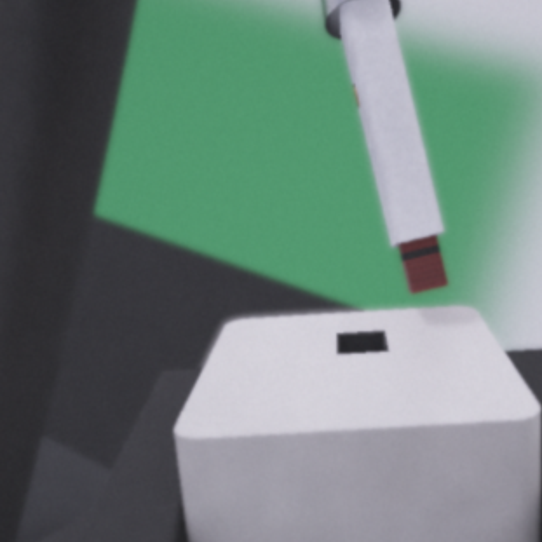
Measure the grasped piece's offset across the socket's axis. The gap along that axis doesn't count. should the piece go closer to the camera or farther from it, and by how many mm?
closer to the camera, 7.7 mm
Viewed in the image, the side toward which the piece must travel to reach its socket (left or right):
Left
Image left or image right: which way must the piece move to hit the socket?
Image left
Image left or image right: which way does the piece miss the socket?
Image right
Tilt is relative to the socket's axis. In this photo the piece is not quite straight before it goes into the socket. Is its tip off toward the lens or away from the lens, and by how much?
Toward the lens, 13°
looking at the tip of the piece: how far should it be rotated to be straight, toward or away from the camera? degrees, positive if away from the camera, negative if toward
+13°
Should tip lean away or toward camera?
away
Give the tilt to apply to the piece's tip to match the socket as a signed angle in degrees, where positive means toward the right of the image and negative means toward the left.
-11°
